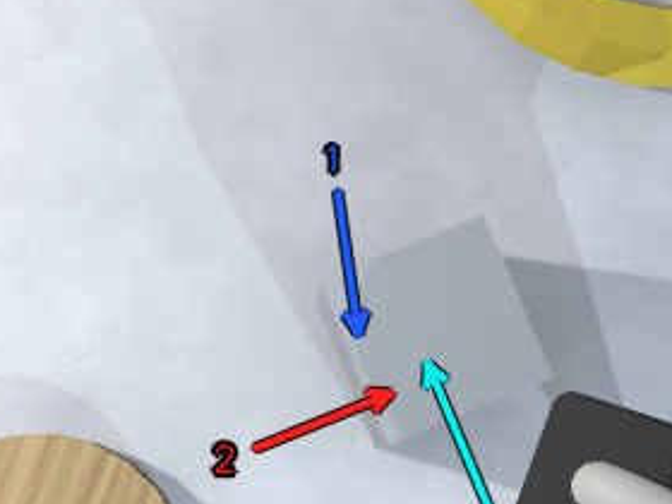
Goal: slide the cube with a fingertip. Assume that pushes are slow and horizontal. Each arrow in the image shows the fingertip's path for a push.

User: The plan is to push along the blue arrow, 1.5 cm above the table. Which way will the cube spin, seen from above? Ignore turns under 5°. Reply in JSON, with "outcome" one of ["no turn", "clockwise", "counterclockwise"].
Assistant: {"outcome": "counterclockwise"}
